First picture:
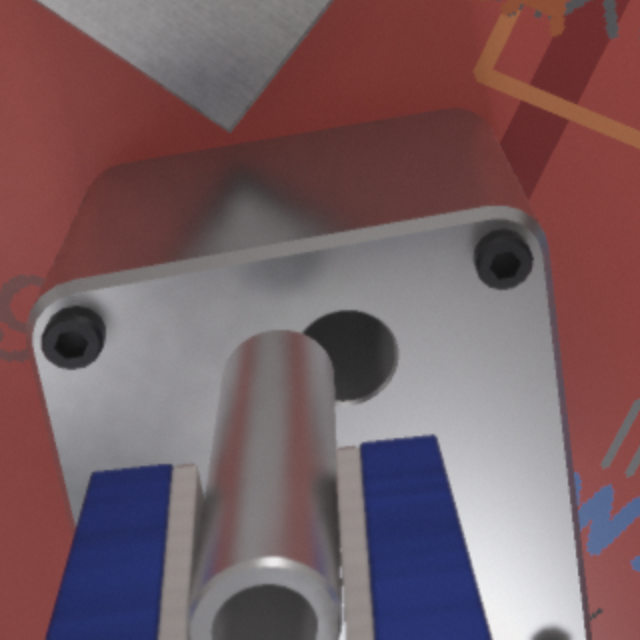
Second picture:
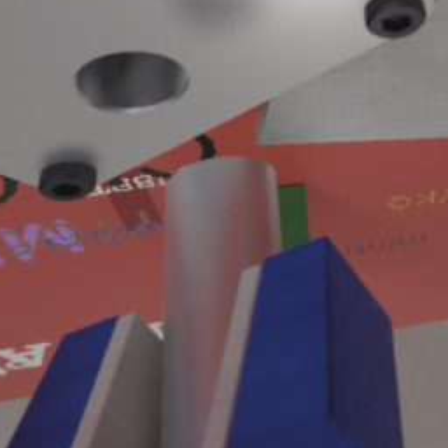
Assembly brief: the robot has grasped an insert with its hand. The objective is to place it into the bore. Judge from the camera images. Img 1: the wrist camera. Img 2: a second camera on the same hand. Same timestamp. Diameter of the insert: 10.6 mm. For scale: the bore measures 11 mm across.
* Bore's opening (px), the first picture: [345, 358]
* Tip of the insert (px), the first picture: [278, 380]
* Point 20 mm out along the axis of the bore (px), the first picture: [356, 504]
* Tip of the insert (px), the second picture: [221, 182]
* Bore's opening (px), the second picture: [131, 83]
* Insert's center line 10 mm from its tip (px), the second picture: [225, 290]
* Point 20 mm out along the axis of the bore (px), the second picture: [116, 286]
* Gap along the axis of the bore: 11.0 mm
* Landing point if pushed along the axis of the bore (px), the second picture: [220, 84]
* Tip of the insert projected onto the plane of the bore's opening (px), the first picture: [280, 312]
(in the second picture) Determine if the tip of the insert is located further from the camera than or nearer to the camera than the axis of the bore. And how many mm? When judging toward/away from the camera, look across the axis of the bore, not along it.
Further, 0.9 mm
